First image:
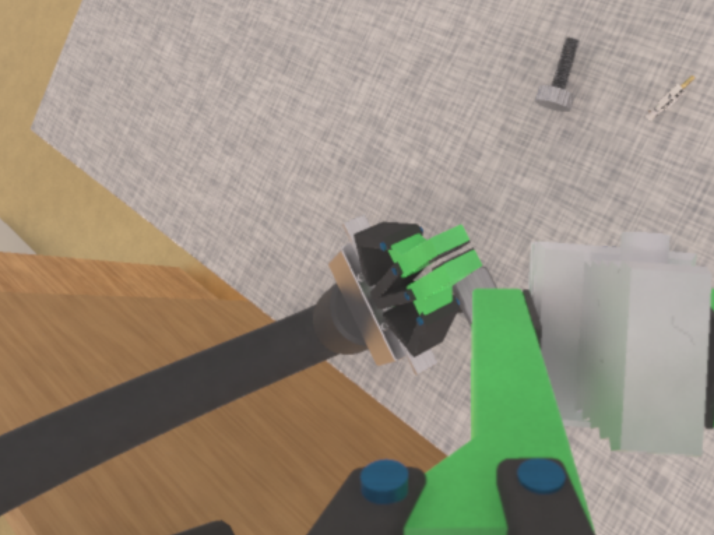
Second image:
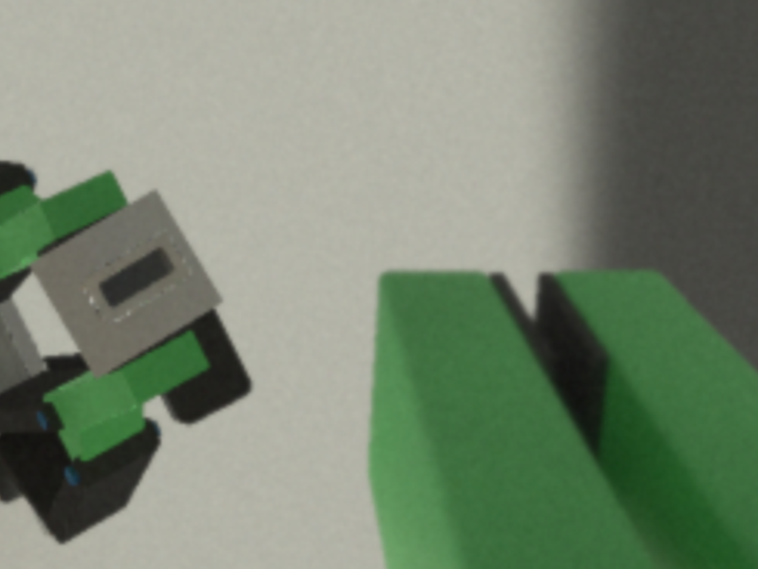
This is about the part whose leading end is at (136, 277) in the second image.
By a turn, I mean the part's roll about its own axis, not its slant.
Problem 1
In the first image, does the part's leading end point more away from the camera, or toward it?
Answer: away
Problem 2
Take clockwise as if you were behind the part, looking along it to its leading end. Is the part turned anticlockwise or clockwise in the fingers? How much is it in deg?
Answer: 4.4° clockwise
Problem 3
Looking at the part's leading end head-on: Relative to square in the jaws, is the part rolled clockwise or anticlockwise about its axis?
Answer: anticlockwise
